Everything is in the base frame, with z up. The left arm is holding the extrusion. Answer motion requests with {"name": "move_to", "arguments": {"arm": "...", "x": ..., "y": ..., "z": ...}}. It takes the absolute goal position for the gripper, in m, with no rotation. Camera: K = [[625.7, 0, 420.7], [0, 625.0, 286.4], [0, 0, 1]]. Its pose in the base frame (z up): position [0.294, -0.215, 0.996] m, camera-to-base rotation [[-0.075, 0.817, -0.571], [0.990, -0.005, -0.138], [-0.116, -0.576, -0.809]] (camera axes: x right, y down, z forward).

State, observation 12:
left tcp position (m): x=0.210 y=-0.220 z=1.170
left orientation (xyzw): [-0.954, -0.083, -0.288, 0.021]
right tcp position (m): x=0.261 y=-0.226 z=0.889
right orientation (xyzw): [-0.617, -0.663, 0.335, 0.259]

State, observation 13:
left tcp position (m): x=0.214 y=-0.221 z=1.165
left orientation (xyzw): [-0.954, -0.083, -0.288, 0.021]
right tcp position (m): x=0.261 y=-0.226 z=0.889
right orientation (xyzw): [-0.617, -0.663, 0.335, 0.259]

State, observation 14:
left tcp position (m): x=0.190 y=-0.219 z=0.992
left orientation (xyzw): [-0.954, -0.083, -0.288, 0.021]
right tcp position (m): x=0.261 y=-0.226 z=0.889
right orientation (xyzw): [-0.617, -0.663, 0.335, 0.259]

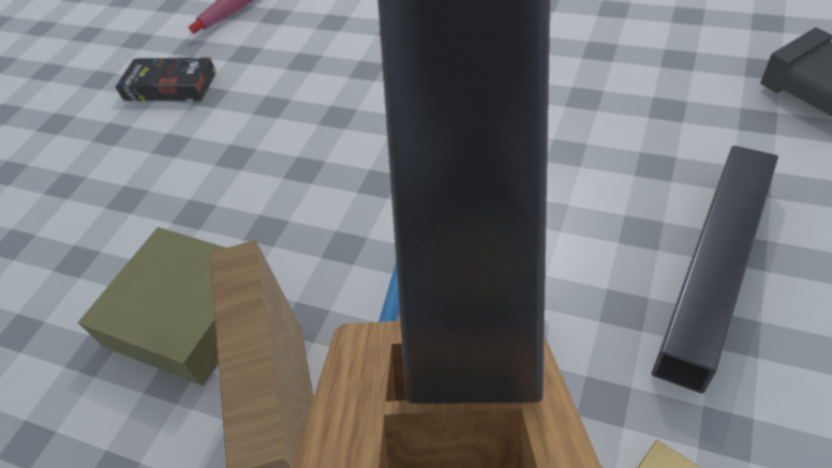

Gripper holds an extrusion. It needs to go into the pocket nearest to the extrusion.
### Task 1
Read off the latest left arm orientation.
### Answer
[-0.954, -0.083, -0.288, 0.021]
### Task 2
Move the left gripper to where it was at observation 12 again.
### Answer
{"name": "move_to", "arguments": {"arm": "left", "x": 0.210, "y": -0.220, "z": 1.170}}
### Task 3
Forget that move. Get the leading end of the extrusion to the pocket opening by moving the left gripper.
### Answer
{"name": "move_to", "arguments": {"arm": "left", "x": 0.187, "y": -0.223, "z": 0.987}}
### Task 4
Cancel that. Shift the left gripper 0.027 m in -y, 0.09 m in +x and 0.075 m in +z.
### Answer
{"name": "move_to", "arguments": {"arm": "left", "x": 0.280, "y": -0.246, "z": 1.067}}
